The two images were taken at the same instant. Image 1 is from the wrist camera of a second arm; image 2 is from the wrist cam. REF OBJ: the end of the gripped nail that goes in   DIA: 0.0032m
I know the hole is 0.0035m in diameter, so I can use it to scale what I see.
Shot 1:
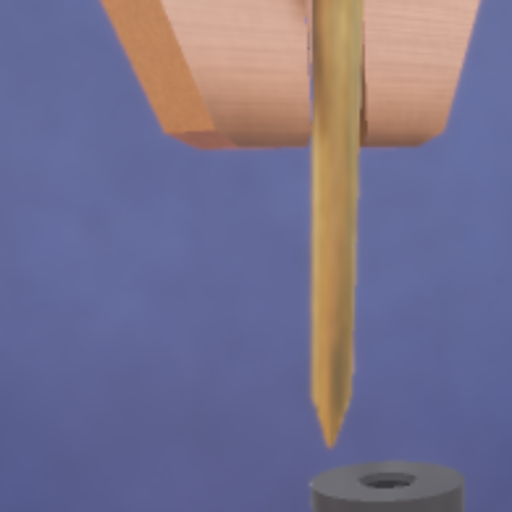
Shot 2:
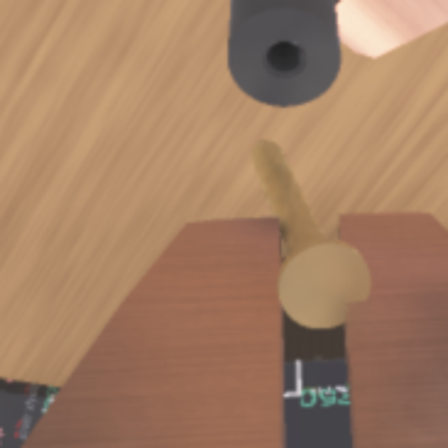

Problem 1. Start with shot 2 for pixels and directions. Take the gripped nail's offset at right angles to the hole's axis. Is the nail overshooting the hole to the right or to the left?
left

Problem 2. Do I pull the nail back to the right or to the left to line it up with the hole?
right

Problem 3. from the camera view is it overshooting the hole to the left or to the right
to the left

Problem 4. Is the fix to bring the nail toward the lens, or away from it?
Toward the lens, 10 mm.

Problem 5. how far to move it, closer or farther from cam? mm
closer, 10 mm

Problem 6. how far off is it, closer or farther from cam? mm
farther, 10 mm

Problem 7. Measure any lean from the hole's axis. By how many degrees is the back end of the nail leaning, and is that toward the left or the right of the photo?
8°, toward the right.

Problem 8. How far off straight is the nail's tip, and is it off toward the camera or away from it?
17°, away from the camera
